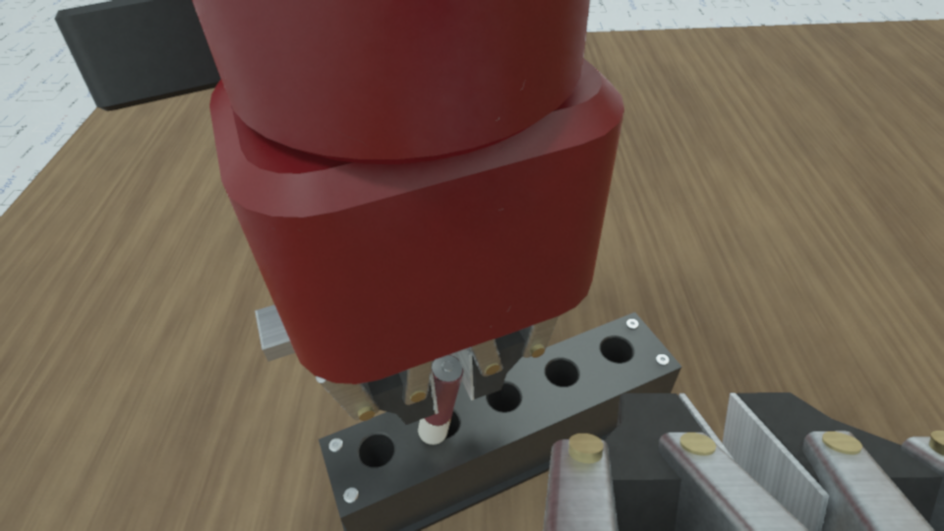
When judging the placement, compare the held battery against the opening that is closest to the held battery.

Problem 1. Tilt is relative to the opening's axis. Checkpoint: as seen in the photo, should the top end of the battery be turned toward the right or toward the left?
left
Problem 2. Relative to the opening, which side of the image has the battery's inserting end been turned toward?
Left
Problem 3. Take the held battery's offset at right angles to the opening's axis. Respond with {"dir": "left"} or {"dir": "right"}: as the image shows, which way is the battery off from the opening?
{"dir": "left"}
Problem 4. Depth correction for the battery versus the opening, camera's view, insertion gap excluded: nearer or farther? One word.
farther
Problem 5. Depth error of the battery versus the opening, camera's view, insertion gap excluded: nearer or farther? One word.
nearer
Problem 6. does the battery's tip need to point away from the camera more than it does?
no
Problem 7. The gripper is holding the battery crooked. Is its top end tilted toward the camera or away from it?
toward
